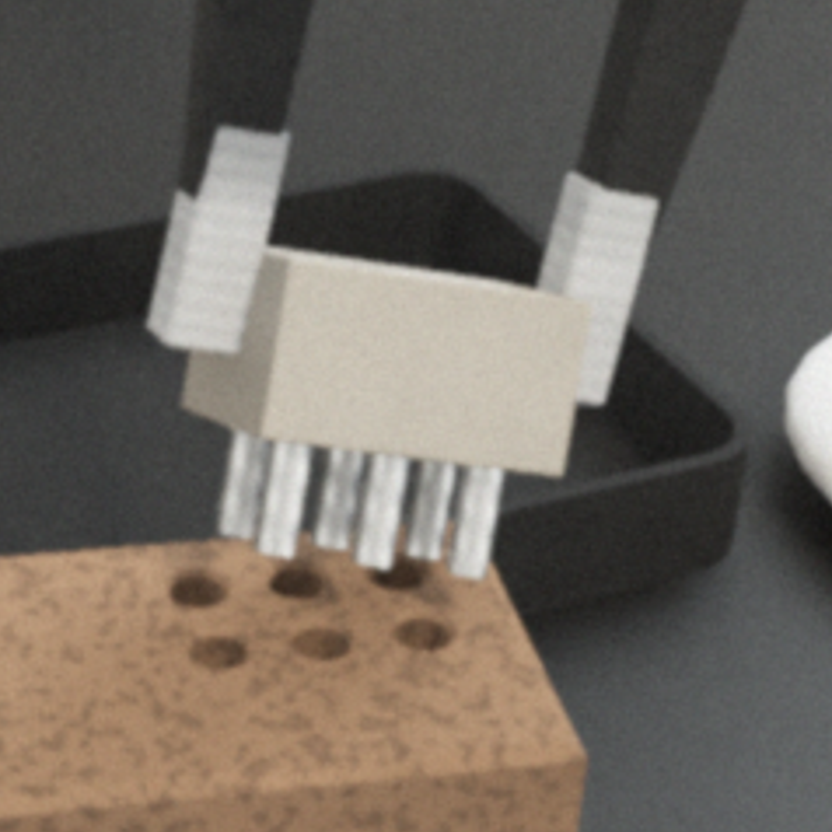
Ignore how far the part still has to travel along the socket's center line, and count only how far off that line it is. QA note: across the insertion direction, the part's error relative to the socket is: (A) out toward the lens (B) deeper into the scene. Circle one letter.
B
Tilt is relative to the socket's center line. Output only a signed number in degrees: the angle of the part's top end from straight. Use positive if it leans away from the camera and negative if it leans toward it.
27
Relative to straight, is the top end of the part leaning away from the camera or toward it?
It leans 27 degrees away from the camera.
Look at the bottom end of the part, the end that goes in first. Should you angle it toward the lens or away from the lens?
away
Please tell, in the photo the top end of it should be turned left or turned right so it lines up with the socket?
left
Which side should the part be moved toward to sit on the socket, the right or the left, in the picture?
left
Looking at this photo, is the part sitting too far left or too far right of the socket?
It's sitting too far right.
